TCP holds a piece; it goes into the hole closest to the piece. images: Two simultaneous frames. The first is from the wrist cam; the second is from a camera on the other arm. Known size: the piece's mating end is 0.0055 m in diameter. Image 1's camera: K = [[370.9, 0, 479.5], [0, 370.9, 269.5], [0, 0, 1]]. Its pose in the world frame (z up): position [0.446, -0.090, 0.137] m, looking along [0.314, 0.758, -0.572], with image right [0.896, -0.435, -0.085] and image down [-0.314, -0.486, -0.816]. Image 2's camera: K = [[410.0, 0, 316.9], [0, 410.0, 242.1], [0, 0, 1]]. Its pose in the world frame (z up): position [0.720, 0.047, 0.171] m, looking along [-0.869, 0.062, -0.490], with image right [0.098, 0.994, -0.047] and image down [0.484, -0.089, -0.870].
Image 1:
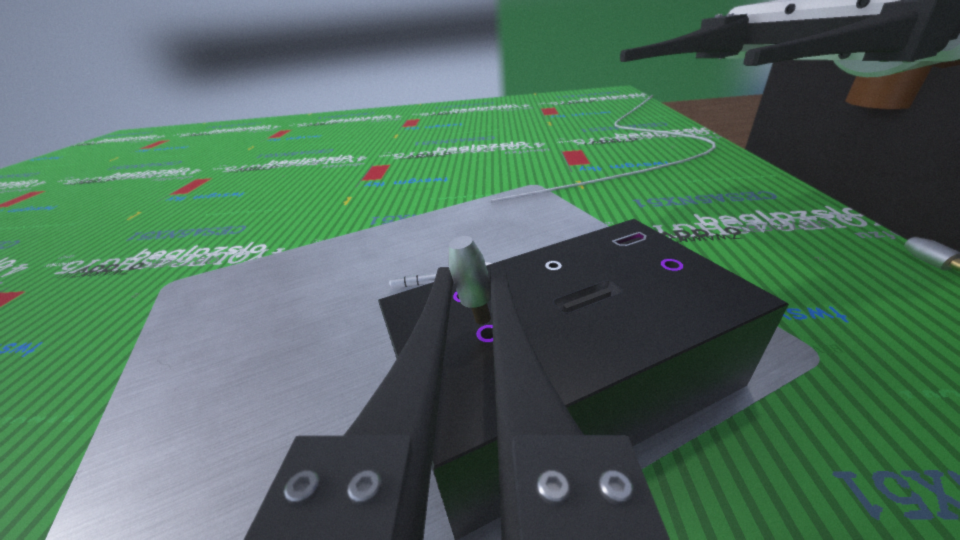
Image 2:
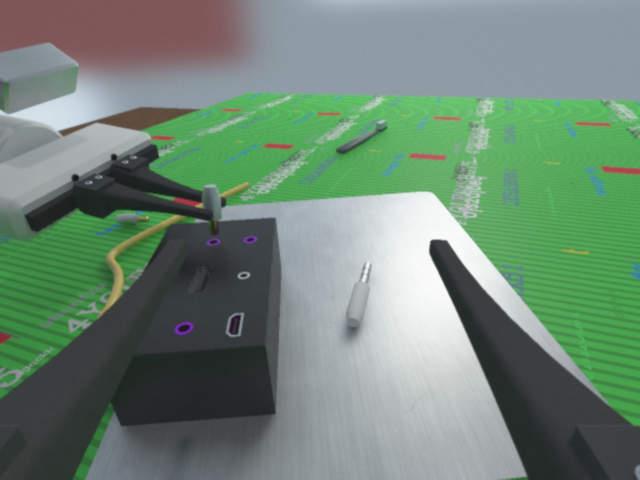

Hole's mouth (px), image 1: [488, 333]
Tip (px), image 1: [483, 320]
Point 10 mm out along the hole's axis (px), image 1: [486, 311]
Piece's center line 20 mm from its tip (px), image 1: [470, 274]
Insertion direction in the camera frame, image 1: [0.09, 0.82, 0.57]
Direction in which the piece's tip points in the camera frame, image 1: [0.22, 0.80, 0.56]
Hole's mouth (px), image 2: [213, 242]
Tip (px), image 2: [214, 234]
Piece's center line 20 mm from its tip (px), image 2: [211, 204]
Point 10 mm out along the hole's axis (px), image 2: [210, 228]
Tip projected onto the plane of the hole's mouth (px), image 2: [216, 241]
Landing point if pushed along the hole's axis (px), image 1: [484, 331]
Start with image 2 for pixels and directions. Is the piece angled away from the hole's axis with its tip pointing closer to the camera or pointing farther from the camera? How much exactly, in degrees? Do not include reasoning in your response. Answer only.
6° closer
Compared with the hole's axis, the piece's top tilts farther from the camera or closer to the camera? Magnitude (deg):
6° farther
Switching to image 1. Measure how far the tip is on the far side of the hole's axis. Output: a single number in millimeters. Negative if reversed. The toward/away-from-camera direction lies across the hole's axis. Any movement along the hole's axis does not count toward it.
1.2
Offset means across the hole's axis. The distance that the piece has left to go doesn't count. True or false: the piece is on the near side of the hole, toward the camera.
False
